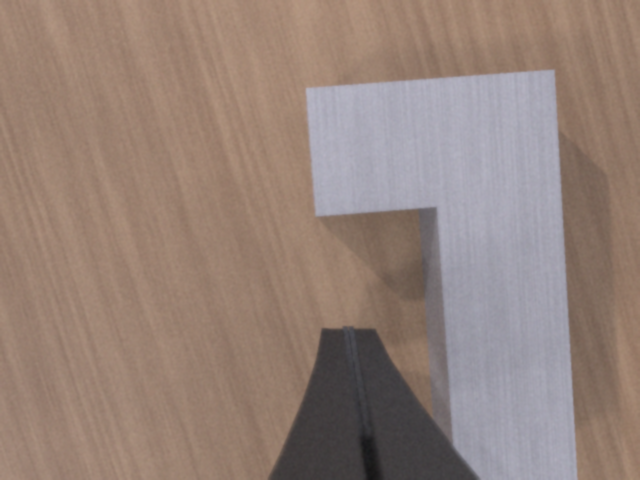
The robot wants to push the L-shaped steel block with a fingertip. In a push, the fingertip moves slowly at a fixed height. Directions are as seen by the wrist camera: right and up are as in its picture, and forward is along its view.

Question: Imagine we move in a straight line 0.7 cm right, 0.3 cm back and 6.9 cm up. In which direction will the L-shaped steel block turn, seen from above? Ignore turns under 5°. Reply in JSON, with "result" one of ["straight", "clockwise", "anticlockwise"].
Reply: {"result": "clockwise"}
